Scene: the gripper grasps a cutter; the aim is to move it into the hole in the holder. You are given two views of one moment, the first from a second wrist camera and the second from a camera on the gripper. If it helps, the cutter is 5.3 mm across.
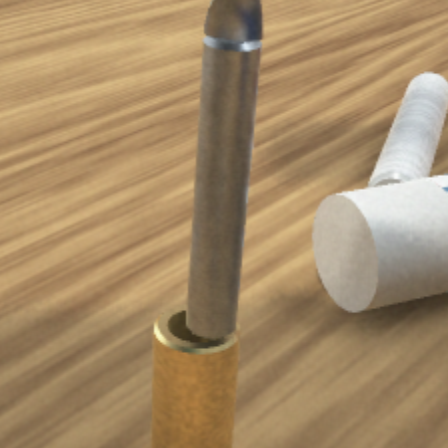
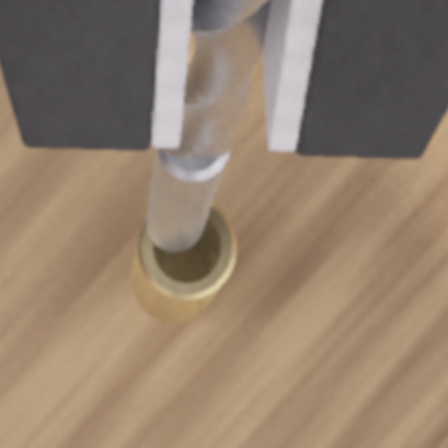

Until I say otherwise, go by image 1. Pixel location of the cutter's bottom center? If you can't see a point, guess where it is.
(210, 327)
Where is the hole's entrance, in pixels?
(197, 325)
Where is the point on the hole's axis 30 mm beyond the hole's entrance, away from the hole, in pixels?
(210, 56)
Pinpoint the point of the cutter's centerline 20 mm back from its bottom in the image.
(224, 153)
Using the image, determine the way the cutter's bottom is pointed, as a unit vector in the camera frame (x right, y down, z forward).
[-0.05, 0.88, 0.47]
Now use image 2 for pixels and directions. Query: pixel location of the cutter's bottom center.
(174, 223)
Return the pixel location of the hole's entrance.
(187, 247)
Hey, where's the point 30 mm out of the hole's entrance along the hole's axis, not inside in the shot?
(215, 181)
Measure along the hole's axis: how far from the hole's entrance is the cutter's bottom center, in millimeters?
1 mm
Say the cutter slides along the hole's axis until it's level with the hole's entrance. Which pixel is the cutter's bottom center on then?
(174, 225)
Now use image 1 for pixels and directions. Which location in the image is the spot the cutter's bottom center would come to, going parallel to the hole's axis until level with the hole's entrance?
(210, 336)
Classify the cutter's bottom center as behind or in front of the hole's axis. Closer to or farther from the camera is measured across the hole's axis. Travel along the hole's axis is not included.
in front
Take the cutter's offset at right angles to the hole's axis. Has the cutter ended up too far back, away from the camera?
No
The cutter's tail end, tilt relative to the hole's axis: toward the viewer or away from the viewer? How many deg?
0°
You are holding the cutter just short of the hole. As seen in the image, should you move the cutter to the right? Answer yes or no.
No
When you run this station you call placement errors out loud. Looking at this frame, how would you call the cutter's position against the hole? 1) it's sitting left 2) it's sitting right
2
